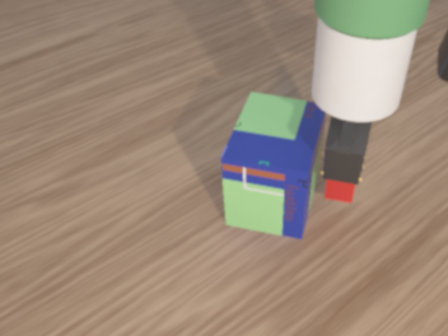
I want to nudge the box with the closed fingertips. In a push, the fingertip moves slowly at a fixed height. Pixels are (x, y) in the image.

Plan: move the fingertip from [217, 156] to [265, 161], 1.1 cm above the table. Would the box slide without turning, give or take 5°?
No
